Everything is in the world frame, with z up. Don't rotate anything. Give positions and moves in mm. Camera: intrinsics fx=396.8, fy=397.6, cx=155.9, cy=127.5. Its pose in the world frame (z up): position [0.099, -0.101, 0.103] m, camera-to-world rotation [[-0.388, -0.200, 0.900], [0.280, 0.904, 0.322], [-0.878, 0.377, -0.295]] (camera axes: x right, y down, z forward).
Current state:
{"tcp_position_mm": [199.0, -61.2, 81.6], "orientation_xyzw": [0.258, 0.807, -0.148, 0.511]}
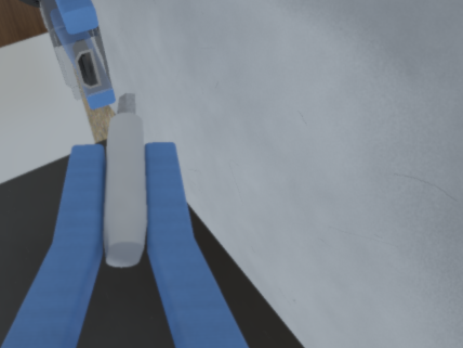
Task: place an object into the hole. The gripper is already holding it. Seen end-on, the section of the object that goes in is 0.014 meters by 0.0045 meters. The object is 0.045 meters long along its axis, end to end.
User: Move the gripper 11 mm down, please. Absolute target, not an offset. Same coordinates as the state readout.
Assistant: [199.0, -61.2, 70.6]
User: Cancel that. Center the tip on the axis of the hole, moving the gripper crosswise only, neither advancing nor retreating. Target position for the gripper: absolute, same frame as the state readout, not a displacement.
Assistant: [201.9, -57.7, 87.1]
